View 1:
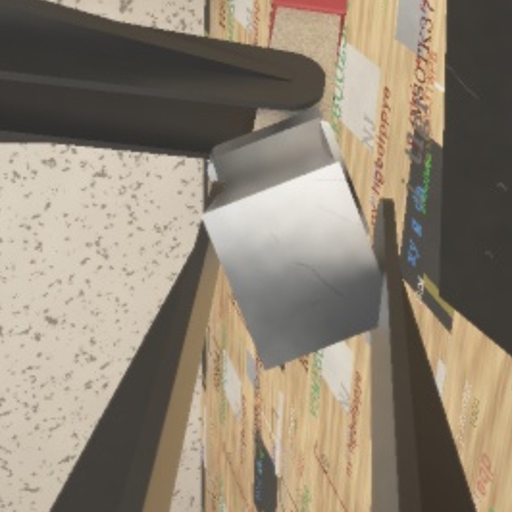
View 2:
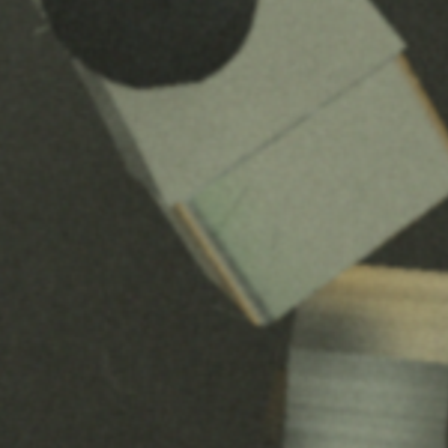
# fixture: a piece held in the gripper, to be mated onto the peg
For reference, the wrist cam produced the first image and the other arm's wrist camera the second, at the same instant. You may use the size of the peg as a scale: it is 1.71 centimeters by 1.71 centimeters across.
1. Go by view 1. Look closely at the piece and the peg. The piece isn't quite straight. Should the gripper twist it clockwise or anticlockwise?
clockwise
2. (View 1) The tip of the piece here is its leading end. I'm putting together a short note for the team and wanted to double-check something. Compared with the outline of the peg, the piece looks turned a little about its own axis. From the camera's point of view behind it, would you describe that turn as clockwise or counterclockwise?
Counterclockwise
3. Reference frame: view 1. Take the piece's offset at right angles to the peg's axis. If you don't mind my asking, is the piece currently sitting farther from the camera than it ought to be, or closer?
closer
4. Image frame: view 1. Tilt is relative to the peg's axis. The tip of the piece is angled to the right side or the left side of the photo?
It is angled to the left side.
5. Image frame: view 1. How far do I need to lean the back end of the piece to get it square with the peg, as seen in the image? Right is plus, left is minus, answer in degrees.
-4.7°
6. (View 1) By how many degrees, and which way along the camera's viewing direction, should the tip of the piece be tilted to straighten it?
34.1° toward the camera
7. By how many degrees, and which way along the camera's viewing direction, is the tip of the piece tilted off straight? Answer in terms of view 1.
34.1° away from the camera
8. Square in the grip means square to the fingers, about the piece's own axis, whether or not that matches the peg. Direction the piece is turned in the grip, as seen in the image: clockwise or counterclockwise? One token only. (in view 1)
counterclockwise
